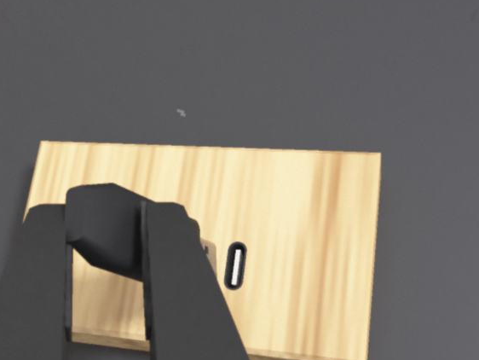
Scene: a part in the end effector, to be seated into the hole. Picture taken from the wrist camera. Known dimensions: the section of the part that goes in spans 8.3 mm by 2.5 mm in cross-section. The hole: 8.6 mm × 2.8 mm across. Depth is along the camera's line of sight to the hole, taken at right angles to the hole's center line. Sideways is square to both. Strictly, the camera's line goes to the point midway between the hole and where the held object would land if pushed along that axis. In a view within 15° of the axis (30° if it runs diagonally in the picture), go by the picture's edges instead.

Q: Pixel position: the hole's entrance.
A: x=235, y=265
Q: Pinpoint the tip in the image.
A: x=211, y=266
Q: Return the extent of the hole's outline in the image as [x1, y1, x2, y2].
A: [225, 243, 244, 288]
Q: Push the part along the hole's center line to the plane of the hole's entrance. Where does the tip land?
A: x=224, y=286
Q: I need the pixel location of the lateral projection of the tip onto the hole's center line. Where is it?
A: x=222, y=243
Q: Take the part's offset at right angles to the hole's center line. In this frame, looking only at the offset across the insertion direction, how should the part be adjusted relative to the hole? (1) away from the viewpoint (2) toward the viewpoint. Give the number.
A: 1
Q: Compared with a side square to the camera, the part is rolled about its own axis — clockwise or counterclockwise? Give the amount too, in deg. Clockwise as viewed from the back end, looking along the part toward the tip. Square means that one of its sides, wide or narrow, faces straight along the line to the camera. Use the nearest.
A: 27 degrees counterclockwise
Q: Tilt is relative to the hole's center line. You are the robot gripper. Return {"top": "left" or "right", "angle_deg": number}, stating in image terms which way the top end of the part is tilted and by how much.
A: {"top": "left", "angle_deg": 20}
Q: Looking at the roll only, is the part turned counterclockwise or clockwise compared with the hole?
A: counterclockwise
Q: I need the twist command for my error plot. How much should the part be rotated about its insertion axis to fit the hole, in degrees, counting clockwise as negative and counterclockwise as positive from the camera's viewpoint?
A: -9°
